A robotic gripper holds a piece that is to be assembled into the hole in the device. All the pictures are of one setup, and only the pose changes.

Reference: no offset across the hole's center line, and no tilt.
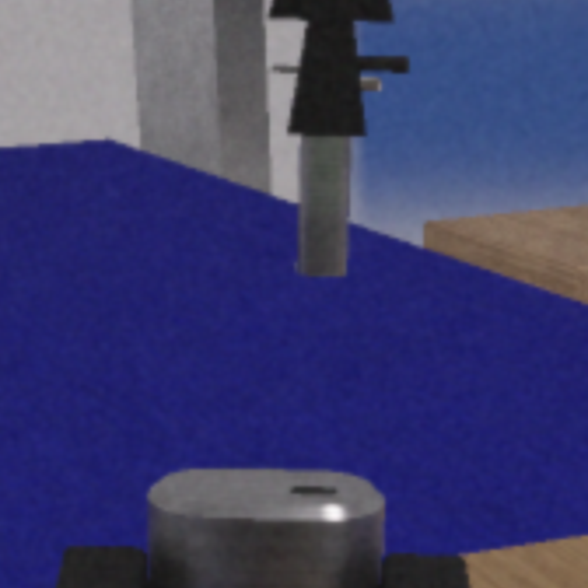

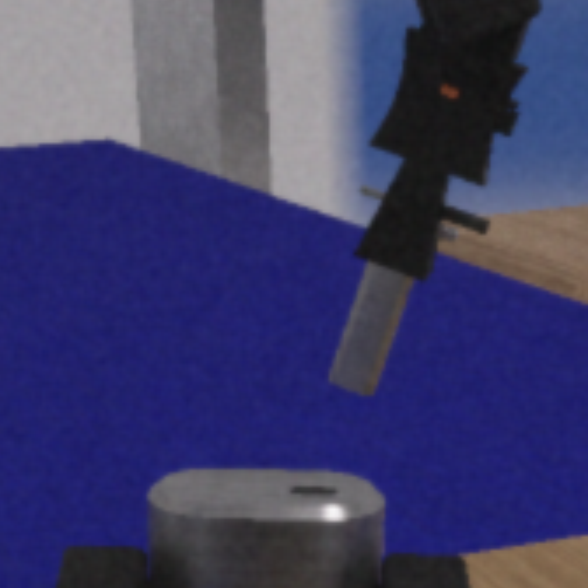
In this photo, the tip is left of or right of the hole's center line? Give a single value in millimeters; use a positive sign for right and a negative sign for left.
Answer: 3.8
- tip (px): (350, 387)
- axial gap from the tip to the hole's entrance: 11.9 mm
